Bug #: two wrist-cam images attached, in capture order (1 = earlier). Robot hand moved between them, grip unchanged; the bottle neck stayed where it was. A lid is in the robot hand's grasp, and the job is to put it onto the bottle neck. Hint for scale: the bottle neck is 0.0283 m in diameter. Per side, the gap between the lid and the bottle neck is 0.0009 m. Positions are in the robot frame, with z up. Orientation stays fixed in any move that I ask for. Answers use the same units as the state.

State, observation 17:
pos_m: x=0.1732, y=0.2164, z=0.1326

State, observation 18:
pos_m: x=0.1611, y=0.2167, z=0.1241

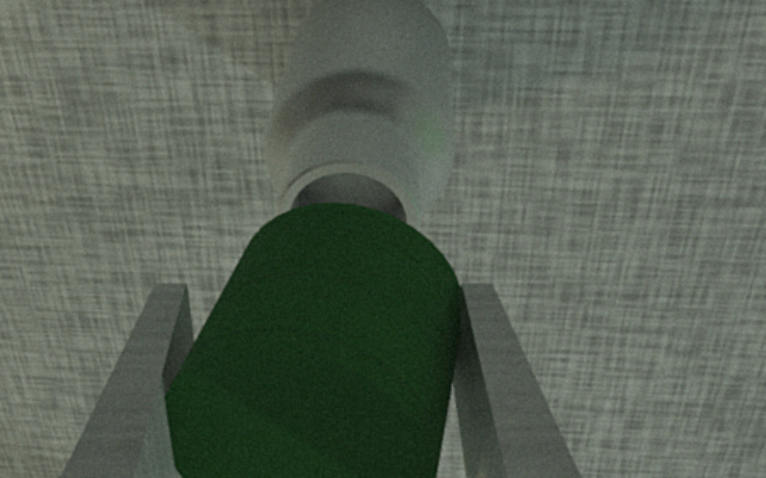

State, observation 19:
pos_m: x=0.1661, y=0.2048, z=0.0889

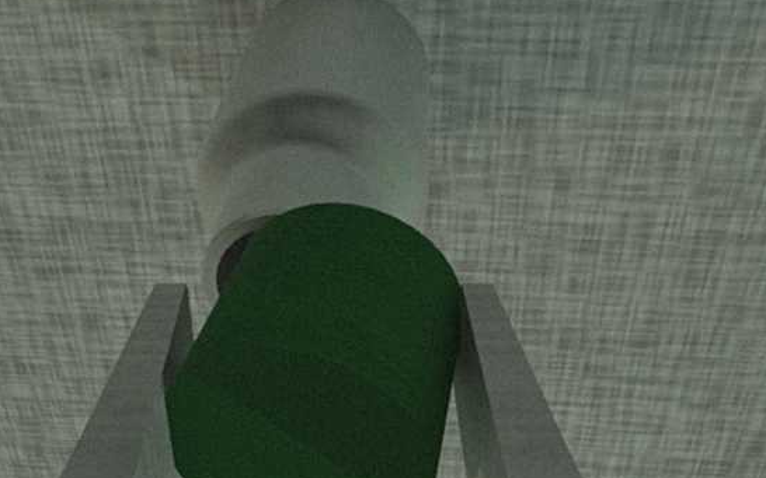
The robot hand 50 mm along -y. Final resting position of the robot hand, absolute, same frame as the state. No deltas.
x=0.1661, y=0.1548, z=0.0889
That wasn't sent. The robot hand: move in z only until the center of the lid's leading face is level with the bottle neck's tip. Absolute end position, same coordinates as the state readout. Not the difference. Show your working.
Now at x=0.1661, y=0.2048, z=0.0889
Move by x=0.0000, y=0.0000, z=-0.0040
x: 0.1661 + 0.0000 = 0.1661
y: 0.2048 + 0.0000 = 0.2048
z: 0.0889 - 0.0040 = 0.0849
Answer: x=0.1661, y=0.2048, z=0.0849
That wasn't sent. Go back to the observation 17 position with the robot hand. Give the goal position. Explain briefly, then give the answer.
Now at x=0.1661, y=0.2048, z=0.0889
Move by x=0.0071, y=0.0116, z=0.0437
x: 0.1661 + 0.0071 = 0.1732
y: 0.2048 + 0.0116 = 0.2164
z: 0.0889 + 0.0437 = 0.1326
Answer: x=0.1732, y=0.2164, z=0.1326
